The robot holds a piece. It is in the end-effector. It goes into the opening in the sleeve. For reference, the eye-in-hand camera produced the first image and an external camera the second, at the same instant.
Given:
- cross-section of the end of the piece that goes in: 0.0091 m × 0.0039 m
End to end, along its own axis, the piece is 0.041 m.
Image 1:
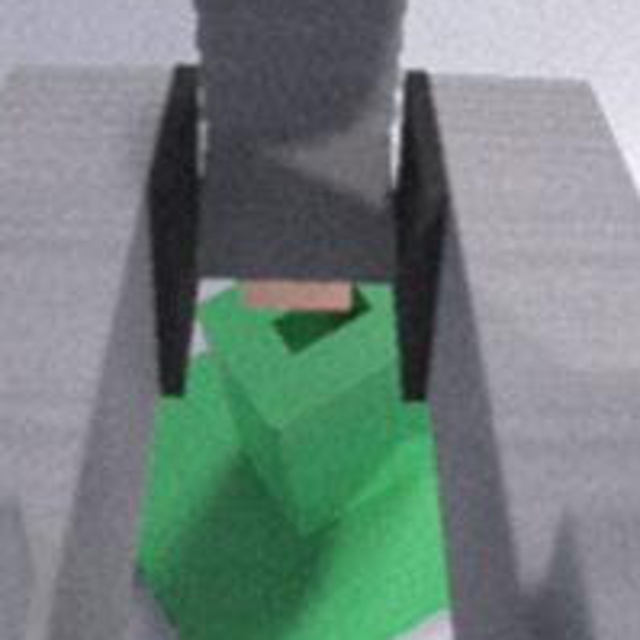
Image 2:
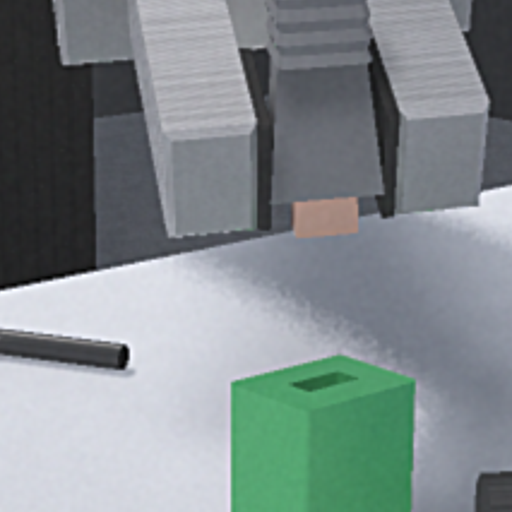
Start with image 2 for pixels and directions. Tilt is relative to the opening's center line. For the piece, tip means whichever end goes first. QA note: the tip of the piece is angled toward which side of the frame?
Right
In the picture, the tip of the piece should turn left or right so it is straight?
left
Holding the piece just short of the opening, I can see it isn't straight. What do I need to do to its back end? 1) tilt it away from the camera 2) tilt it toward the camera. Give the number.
1
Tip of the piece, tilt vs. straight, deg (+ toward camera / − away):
-9°
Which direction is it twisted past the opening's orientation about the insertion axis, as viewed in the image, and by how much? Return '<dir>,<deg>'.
clockwise,32
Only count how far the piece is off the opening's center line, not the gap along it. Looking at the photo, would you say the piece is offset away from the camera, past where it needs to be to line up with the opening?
Yes
